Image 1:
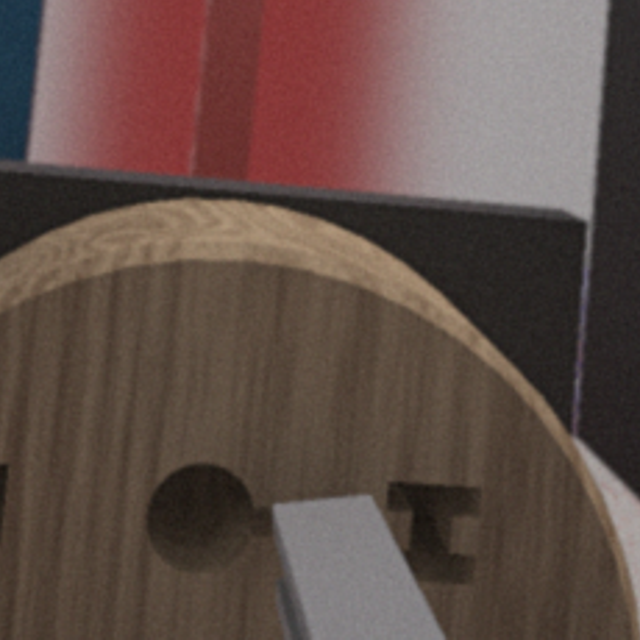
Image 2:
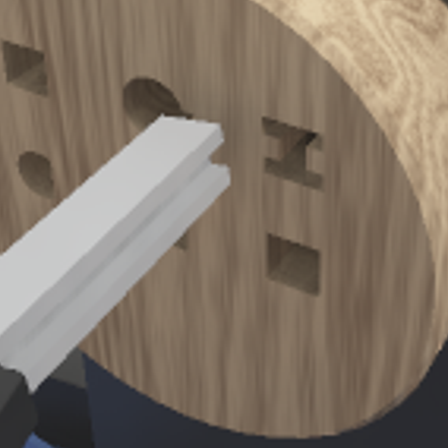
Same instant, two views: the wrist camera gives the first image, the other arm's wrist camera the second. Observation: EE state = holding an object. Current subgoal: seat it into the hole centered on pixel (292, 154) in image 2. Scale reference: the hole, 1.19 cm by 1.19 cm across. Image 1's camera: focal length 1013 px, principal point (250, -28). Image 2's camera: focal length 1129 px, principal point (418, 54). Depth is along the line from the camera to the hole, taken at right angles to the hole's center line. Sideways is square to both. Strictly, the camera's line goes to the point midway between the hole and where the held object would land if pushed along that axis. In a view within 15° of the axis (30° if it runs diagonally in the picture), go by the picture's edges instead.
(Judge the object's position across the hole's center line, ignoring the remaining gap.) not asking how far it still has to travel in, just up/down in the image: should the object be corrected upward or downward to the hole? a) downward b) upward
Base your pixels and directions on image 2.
a
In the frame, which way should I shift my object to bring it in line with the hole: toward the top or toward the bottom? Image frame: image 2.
bottom
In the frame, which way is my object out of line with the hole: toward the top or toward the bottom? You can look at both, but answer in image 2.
top
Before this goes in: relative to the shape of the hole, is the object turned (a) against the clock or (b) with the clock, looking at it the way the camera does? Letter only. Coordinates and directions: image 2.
a
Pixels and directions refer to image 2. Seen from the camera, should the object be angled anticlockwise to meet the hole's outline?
No
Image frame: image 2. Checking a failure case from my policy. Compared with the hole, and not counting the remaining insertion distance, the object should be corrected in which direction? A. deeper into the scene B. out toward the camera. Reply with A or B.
B
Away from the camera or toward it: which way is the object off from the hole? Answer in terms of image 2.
away
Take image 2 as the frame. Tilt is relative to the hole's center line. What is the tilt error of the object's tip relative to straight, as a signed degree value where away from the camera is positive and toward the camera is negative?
+2°
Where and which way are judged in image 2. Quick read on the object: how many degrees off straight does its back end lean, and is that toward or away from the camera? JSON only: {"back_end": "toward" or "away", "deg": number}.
{"back_end": "toward", "deg": 2}
